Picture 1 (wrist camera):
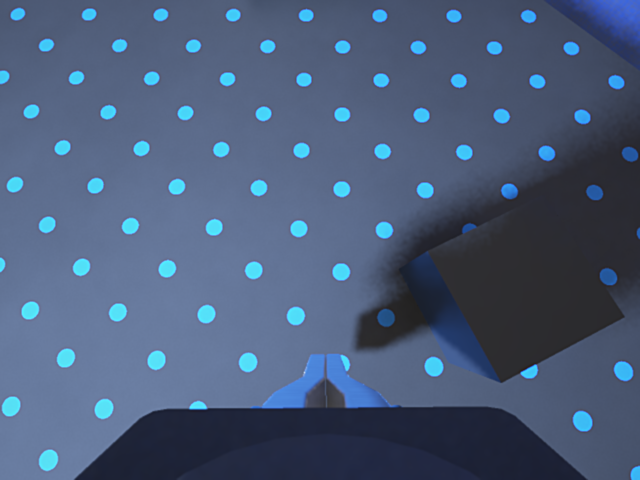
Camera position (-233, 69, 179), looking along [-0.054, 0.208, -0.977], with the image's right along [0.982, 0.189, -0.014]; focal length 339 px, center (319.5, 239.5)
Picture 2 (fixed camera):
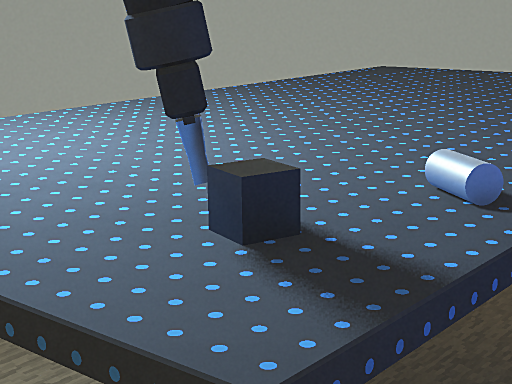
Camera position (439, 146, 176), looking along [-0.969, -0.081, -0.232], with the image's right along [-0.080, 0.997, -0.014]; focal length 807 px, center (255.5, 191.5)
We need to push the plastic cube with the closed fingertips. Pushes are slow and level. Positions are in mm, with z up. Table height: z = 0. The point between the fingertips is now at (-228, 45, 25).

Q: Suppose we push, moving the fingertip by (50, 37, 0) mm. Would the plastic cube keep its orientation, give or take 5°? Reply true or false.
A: true

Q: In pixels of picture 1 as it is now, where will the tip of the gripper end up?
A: (453, 307)

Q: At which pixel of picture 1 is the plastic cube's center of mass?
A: (490, 288)

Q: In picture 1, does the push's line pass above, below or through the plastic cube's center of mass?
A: Through it
